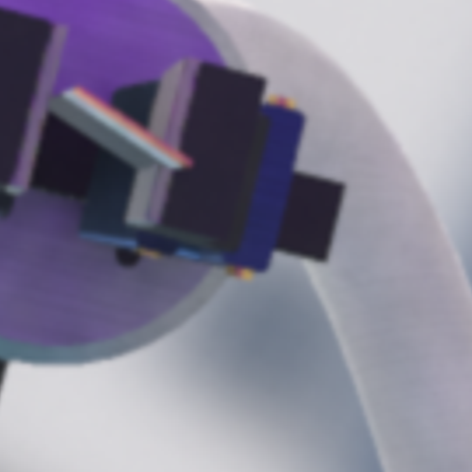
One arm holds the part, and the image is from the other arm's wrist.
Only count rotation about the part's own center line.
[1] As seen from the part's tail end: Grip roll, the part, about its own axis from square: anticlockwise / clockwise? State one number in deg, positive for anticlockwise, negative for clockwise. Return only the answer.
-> +18

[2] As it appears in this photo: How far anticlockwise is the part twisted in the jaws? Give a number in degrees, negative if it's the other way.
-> -18

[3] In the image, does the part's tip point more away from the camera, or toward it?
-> Toward
